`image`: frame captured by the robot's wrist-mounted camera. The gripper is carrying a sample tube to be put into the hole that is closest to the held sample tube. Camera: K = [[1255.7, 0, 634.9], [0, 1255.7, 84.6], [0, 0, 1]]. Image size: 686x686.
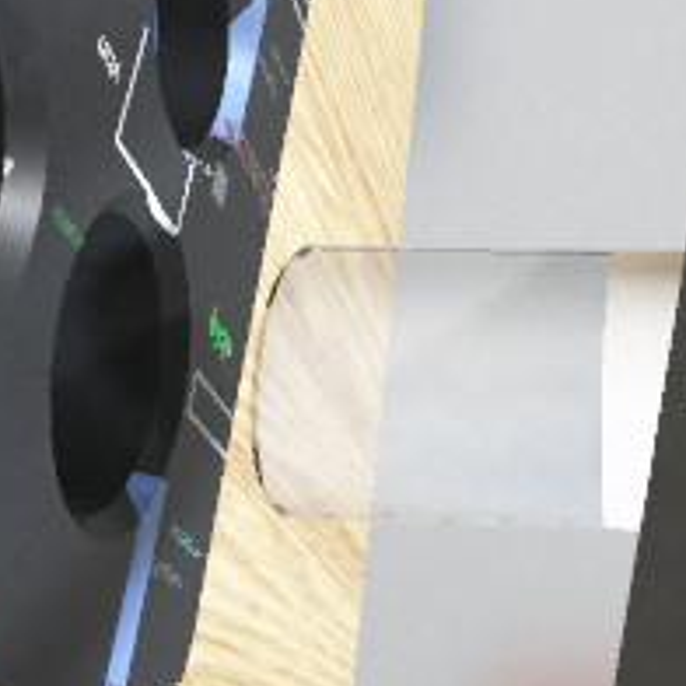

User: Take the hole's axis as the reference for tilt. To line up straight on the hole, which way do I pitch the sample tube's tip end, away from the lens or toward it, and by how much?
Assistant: Toward the lens, 2°
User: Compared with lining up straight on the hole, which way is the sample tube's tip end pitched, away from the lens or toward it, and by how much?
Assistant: Away from the lens, 2°
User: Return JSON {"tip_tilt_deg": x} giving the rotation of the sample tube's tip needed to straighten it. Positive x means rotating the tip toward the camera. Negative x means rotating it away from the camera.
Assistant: {"tip_tilt_deg": 2}
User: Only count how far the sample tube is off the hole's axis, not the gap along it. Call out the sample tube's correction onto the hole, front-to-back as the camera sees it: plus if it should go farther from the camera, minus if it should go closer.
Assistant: -6.2 mm
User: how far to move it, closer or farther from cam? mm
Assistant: closer, 6.2 mm
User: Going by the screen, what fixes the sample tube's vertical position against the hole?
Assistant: Bring it higher
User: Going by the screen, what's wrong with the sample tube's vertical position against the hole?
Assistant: It's low
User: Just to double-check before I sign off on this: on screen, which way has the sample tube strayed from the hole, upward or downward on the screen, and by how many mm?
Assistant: Downward, 1.5 mm
